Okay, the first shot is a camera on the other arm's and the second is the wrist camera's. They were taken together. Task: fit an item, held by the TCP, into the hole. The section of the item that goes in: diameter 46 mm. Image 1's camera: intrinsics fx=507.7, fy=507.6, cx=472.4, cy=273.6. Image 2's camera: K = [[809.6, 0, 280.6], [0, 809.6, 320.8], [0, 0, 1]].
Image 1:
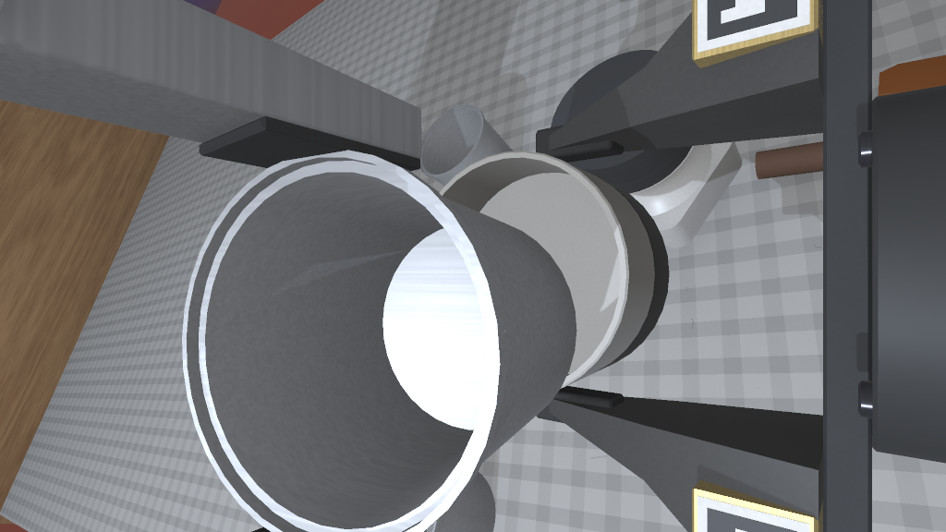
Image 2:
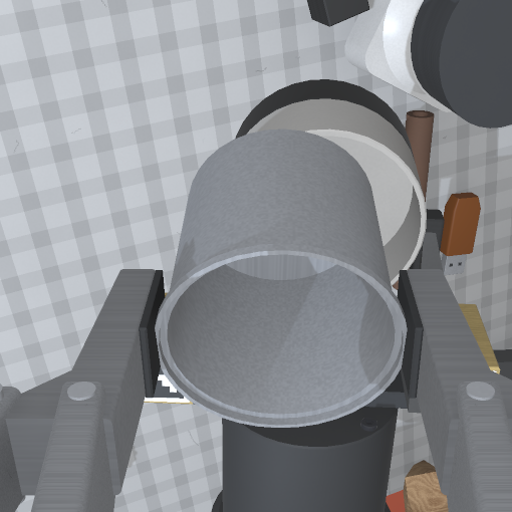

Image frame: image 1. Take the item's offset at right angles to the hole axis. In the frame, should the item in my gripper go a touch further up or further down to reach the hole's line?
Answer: up

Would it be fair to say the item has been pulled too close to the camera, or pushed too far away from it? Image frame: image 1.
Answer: pushed

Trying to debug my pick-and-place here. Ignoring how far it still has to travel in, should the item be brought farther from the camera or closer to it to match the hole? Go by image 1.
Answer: Closer

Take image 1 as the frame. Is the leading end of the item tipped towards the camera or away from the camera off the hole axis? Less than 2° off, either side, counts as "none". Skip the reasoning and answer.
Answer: Away

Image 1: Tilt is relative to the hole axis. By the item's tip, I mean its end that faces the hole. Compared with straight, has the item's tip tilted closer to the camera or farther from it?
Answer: Farther from the camera.
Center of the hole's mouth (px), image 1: (505, 274)
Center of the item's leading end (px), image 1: (470, 325)
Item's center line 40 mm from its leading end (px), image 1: (350, 343)
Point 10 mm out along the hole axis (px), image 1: (480, 274)
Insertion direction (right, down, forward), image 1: [0.55, 0.00, 0.84]
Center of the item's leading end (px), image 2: (280, 210)
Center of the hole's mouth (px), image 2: (323, 226)
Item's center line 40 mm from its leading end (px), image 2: (280, 323)
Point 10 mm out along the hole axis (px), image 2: (324, 247)
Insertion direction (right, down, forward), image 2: [0.02, -0.59, 0.81]
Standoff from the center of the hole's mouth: 3.9 mm
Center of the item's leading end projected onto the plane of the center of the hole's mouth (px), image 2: (281, 203)
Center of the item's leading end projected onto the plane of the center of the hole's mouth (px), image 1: (480, 323)

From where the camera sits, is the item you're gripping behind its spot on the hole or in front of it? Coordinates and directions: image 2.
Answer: In front

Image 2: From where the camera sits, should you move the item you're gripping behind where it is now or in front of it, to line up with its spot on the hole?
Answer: Behind
